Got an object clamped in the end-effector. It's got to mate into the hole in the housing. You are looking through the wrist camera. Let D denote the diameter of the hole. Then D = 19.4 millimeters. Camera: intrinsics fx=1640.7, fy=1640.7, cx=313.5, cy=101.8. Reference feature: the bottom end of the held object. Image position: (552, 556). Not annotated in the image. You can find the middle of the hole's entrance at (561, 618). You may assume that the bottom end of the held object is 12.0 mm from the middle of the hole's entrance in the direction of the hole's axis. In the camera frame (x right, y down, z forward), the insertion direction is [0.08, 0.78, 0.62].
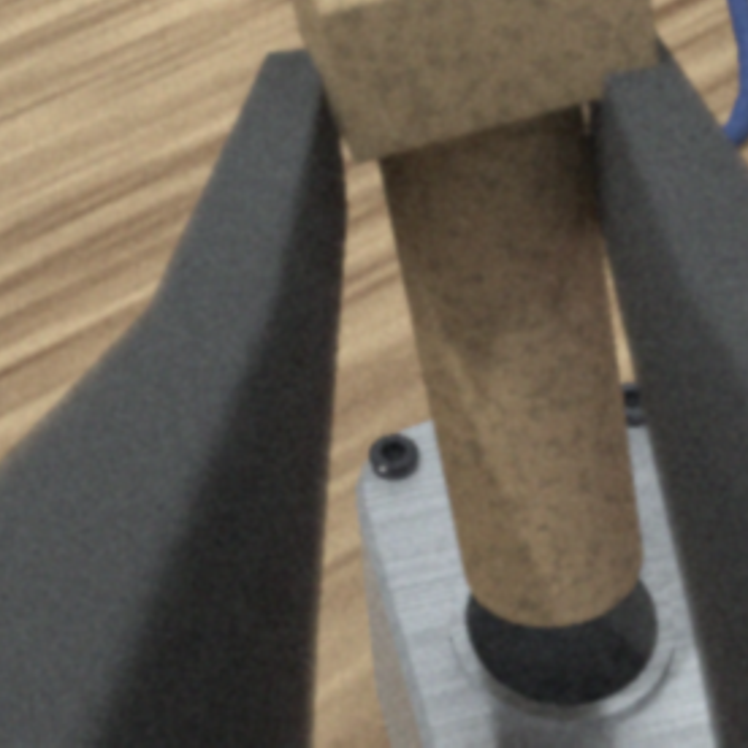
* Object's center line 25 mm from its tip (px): (517, 352)
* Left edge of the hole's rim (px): (465, 612)
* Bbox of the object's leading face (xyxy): [463, 492, 643, 626]
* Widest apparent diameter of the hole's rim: 194 px
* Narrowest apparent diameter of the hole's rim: 164 px
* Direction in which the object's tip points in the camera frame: [0.19, 0.86, 0.48]
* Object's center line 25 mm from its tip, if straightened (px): (554, 379)
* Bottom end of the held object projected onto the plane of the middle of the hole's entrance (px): (551, 629)
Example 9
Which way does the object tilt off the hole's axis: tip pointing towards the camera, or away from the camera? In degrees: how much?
8 deg towards
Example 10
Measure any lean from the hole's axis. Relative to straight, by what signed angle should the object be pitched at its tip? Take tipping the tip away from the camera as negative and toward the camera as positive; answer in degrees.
-8°
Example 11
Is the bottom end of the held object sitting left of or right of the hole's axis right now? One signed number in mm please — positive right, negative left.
-1.0
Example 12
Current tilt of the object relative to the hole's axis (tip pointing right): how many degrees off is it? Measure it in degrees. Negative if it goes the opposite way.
8
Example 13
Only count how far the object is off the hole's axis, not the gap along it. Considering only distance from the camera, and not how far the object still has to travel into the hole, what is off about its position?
It is too close to the camera
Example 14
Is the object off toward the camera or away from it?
toward
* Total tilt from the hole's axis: 11 deg
